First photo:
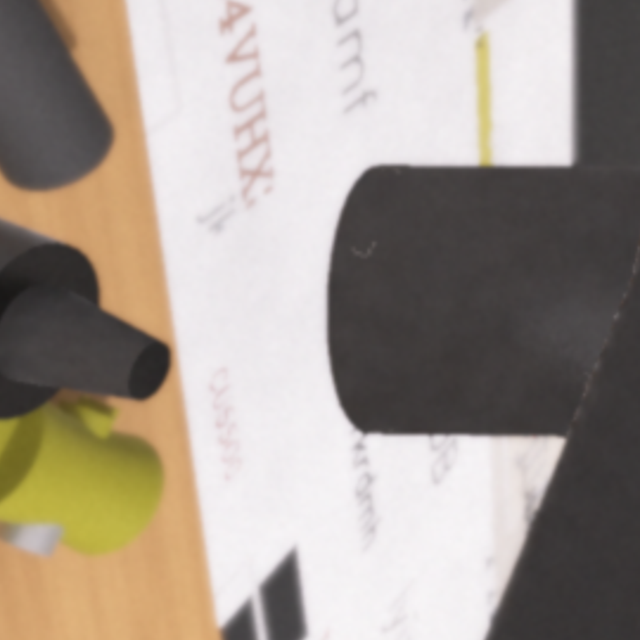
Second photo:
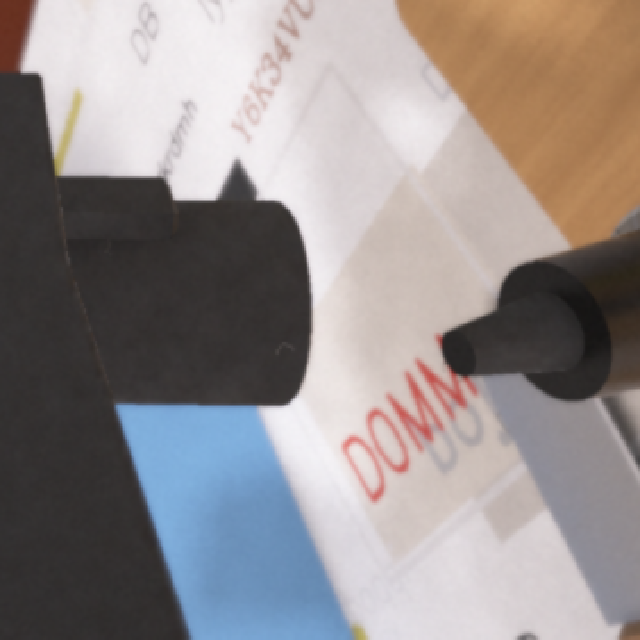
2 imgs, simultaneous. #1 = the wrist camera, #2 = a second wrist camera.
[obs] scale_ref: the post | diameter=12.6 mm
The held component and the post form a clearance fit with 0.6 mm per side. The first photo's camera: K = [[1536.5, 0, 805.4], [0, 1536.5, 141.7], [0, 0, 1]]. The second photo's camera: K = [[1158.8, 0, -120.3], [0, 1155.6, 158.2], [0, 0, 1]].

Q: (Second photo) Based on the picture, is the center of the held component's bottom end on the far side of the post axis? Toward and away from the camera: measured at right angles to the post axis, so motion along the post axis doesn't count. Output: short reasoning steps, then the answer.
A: The second photo: leading end at (280, 302), post at (457, 353)
The first photo: leading end at (371, 298), post at (150, 371)
Let g be the gap along the axis, d the offset away from the second photo's camera, and s the offset downward in the second photo
s ≈ -6.9 mm
In the second photo it looks 11.2 mm out along the axis: 0.8 g + 0.6 d + 0.03 s = 11.2
In the first photo it looks -8.4 mm across the axis (down is positive): -0.91 d + 0.42 s = -8.4
Solving: g = 9.7 mm, d = 6.0 mm
Answer: yes

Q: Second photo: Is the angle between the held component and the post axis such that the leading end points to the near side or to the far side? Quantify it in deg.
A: 13° to the near side

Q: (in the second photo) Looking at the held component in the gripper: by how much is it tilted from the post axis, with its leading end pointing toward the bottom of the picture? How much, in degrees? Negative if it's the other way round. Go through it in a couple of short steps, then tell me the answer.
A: Leading end at (280, 302)
10 mm back along its center line: (156, 301)
If it were straight, that would be at (169, 327)
The difference has a component of 29.5 px toward the top of the picture
At about 12.57 px/mm, that's 29.5 / 12.57 = 2.3 mm
Its tail end leans asin(2.3 / 10) = 13° that way, so its leading end points toward the bottom of the picture
Answer: 13
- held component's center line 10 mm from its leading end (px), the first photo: (530, 299)
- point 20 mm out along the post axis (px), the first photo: (443, 471)
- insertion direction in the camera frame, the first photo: [-0.94, -0.25, 0.25]
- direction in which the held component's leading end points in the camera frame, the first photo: [-1.00, -0.01, 0.04]
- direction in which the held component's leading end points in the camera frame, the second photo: [1.00, 0.01, -0.04]
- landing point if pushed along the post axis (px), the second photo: (383, 279)
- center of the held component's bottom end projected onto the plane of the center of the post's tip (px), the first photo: (239, 257)
